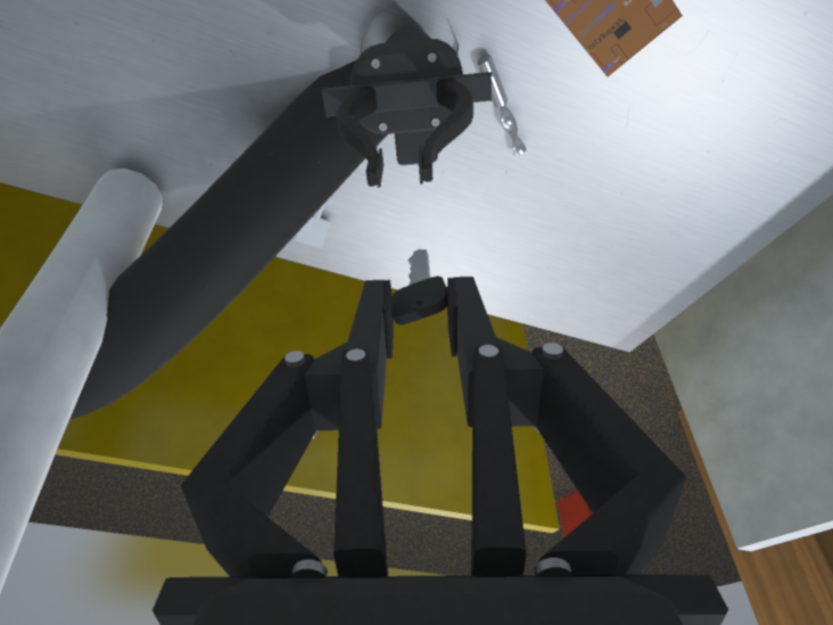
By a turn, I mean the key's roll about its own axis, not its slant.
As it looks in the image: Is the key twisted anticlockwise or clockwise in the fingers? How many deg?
anticlockwise, 20°
